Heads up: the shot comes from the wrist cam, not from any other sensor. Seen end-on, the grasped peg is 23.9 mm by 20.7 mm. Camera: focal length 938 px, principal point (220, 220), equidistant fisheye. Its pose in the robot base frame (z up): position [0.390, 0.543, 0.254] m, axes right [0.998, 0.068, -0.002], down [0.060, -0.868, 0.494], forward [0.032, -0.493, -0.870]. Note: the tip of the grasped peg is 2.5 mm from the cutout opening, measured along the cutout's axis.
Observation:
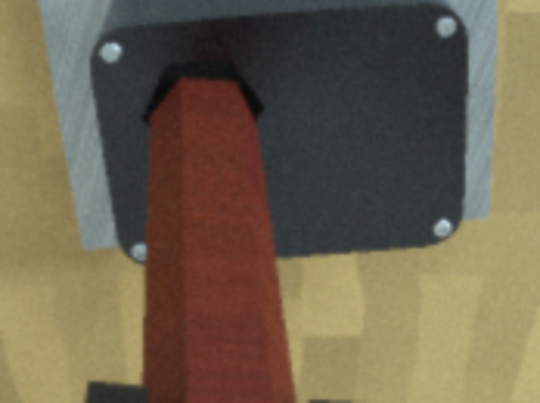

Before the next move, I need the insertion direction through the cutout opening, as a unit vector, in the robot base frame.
[0.00, 0.00, -1.00]
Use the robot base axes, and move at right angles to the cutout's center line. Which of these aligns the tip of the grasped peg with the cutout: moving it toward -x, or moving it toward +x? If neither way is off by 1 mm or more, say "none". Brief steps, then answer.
Move to the right ≈ -0.2 mm, along [1.00, 0.02, 0.00]
Move away from the viewer ≈ -0.9 mm, along [0.02, -1.00, 0.00]
x: -0.2 × 1.0 + -0.9 × 0.02 = -0.2 mm
Answer: none
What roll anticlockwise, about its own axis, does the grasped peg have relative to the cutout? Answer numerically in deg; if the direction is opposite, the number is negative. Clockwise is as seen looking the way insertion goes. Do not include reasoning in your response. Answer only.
-12
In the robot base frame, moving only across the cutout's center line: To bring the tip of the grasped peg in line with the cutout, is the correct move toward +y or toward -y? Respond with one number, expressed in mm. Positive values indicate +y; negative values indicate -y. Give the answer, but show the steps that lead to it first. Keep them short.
Move to the right ≈ -0.2 mm, along [1.00, 0.02, 0.00]
Move away from the viewer ≈ -0.9 mm, along [0.02, -1.00, 0.00]
y: -0.2 × 0.02 + -0.9 × -1.0 = 0.9 mm
Answer: 0.9
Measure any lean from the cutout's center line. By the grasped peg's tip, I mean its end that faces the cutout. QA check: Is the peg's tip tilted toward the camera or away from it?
The tip is tilted 6° toward the camera.
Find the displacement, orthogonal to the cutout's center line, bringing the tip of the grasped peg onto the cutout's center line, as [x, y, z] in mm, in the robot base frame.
[-0.3, 0.9, 0.0]
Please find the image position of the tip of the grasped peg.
(203, 120)
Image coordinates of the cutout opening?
(202, 112)
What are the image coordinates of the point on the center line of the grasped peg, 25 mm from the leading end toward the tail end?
(207, 181)
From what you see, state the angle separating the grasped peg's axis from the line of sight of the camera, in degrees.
30
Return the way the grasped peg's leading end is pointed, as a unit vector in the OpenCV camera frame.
[-0.04, -0.58, 0.81]
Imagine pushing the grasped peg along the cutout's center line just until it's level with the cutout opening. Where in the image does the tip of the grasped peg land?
(203, 116)
